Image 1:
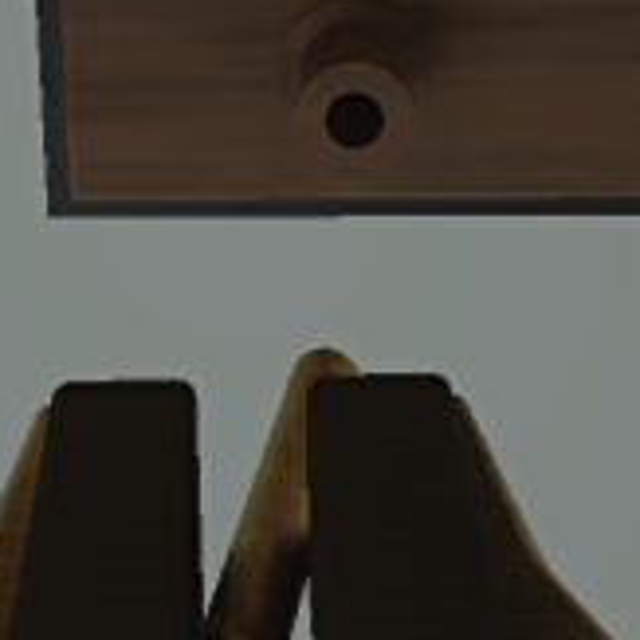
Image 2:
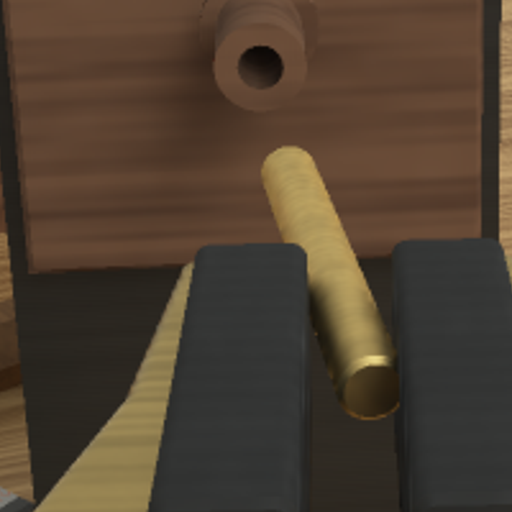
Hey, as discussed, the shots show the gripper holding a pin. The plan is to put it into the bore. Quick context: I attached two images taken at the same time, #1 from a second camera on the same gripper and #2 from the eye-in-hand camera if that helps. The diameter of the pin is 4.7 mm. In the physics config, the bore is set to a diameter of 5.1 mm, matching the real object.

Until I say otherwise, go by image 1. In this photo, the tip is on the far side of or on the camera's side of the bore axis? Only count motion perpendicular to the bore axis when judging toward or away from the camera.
far side
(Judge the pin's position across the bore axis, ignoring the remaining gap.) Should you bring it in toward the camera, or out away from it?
In toward the camera
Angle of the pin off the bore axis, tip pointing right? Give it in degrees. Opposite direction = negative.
7
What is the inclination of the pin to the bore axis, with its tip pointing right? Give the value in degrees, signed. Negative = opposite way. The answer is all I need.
7
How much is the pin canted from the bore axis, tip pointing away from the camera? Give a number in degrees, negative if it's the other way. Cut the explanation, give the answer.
0
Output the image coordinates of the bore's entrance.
(354, 120)
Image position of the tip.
(326, 377)
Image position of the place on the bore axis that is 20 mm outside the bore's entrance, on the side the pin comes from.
(355, 199)
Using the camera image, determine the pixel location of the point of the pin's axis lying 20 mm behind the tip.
(282, 516)
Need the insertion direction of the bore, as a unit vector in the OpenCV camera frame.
[0.05, -0.33, 0.94]
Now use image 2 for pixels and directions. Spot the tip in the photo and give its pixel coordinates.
(287, 170)
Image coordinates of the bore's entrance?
(260, 67)
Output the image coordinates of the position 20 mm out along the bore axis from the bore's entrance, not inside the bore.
(262, 131)
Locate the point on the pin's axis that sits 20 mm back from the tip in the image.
(327, 272)
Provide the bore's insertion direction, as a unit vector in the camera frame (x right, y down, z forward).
[-0.06, -0.34, 0.94]
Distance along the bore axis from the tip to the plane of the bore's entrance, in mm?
42.2 mm
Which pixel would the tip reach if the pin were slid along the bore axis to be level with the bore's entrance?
(277, 25)
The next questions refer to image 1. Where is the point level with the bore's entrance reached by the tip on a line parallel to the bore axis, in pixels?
(330, 173)
